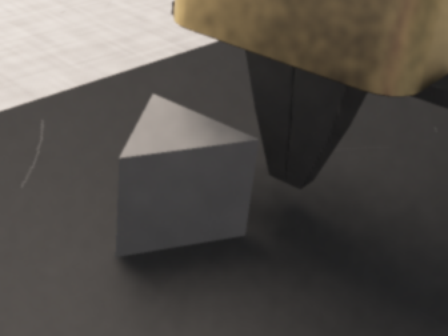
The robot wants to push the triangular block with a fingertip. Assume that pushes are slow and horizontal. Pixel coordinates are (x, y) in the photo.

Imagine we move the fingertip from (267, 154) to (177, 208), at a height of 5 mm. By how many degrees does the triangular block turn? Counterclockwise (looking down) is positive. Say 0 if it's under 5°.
0
